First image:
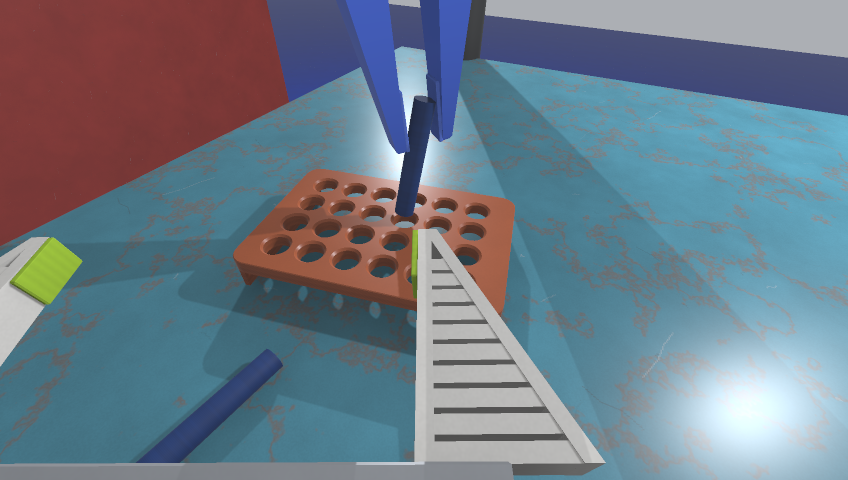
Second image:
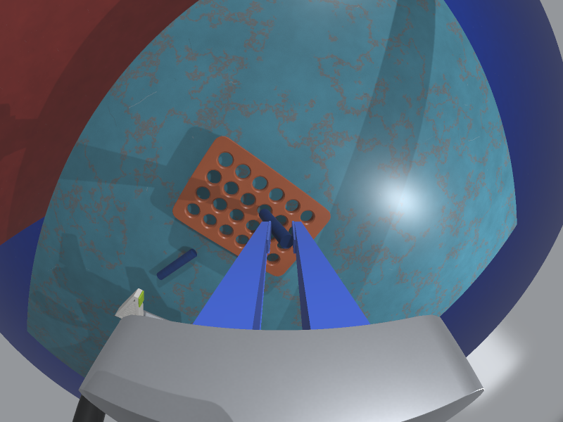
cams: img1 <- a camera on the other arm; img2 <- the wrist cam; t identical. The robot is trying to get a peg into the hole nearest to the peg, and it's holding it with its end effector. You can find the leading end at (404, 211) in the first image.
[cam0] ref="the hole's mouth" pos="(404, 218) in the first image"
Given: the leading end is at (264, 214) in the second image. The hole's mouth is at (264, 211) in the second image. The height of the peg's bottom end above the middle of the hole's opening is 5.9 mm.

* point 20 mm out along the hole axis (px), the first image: (404, 191)
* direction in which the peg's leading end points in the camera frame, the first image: [-0.19, 0.80, 0.57]
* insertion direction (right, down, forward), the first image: [-0.02, 0.75, 0.67]
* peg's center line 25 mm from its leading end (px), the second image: (271, 222)
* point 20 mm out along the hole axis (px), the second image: (265, 219)
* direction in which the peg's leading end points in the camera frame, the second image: [-0.32, -0.30, 0.90]
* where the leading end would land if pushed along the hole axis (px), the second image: (264, 212)
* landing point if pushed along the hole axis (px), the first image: (404, 219)

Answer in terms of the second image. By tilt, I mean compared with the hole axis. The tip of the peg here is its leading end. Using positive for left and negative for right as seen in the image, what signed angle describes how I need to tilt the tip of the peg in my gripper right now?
-11°

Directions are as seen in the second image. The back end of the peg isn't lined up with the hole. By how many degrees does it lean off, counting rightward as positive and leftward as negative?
+11°

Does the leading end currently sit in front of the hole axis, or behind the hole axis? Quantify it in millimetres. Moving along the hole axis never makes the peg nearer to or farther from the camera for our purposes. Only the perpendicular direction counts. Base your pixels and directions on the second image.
0.4 mm behind
